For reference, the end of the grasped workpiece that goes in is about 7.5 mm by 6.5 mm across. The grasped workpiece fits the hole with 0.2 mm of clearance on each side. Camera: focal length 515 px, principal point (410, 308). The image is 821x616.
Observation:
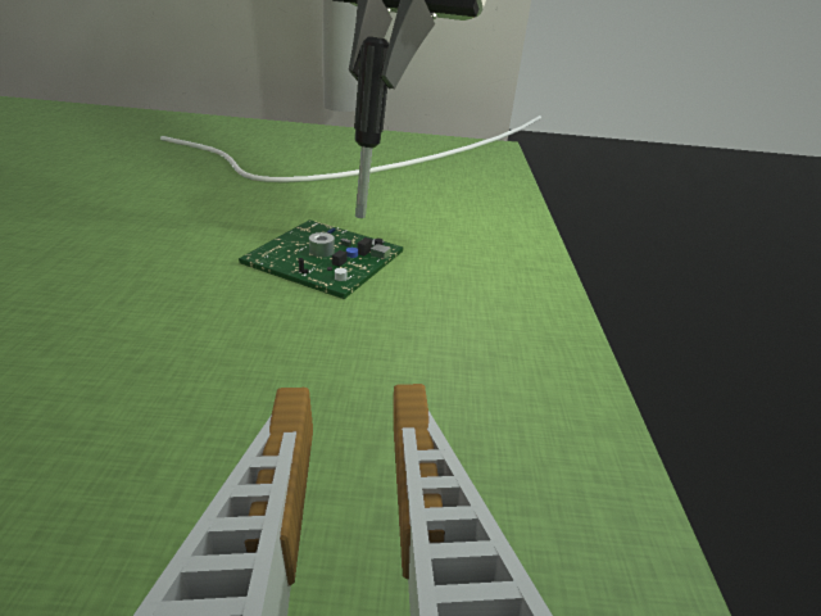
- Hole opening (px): (321, 237)
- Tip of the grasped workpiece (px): (360, 217)
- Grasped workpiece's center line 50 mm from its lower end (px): (367, 143)
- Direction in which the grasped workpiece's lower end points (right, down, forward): [-0.13, 0.89, 0.43]
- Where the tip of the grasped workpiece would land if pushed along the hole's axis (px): (360, 220)
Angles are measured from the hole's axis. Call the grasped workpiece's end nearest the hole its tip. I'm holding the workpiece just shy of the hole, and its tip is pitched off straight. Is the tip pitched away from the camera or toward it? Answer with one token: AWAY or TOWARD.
TOWARD
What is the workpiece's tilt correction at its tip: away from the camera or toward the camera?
The tip needs 6.8° away from the camera.
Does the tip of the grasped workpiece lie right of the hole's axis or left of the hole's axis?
Right
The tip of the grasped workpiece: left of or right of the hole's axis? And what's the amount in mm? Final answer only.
Right, 26 mm
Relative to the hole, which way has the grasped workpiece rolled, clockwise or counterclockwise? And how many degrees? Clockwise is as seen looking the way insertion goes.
Unclear from this view: somewhere between 11.0 deg clockwise and 45.0 deg counterclockwise. I'd look again from closer, or from another side.
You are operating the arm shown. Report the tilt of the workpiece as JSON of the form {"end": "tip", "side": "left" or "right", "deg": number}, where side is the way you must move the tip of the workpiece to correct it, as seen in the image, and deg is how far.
{"end": "tip", "side": "right", "deg": 4.3}
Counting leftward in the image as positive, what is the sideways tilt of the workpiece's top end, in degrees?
-4.3°
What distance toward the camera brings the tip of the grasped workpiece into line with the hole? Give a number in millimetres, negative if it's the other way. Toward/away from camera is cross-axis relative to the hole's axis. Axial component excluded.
30
